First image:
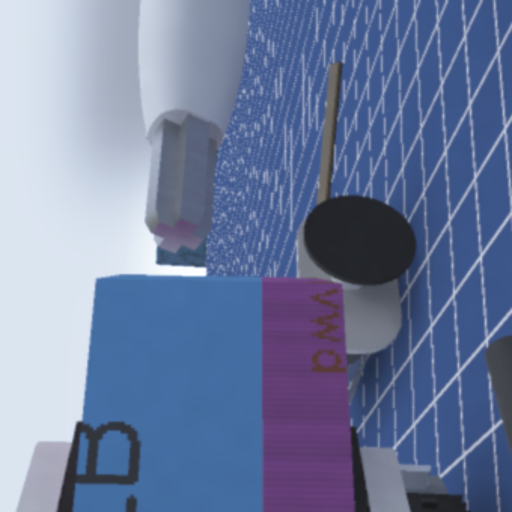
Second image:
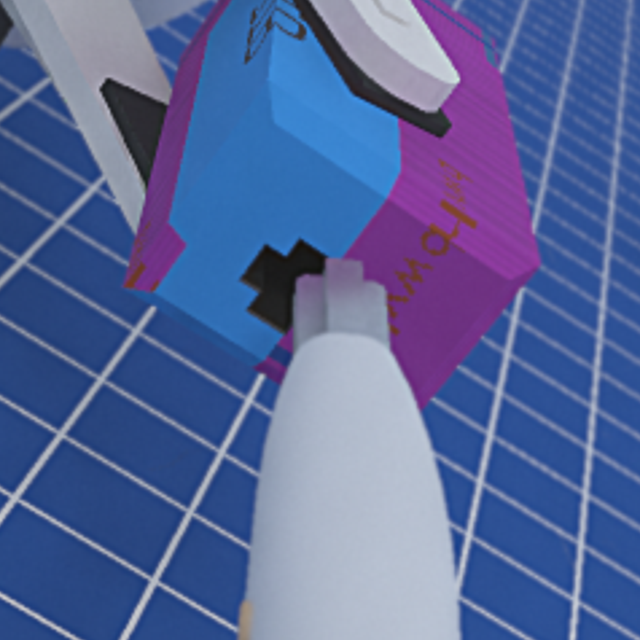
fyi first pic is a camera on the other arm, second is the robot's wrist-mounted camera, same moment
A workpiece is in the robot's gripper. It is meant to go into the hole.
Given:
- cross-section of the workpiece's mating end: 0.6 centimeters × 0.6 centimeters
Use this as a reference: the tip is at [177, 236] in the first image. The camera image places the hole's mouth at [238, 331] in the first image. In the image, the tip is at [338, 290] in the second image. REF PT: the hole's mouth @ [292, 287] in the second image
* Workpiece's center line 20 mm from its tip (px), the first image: [188, 91]
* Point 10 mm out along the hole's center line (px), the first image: [239, 242]
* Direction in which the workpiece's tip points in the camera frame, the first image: [-0.03, 0.83, -0.56]
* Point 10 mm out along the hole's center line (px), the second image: [288, 346]
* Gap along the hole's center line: 11 mm
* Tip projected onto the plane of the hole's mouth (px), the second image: [339, 229]
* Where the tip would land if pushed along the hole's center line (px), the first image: [172, 331]

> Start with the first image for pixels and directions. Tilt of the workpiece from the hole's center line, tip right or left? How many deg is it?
1° left

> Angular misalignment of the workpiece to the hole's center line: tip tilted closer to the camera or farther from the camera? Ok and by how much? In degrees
2° closer

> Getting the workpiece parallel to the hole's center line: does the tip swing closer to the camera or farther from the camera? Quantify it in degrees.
2° farther

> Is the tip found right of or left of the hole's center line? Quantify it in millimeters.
6 mm left

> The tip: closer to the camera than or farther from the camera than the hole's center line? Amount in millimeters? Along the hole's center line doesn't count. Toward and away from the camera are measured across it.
0 mm

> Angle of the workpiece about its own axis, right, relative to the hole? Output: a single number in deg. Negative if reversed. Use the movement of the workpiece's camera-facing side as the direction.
28
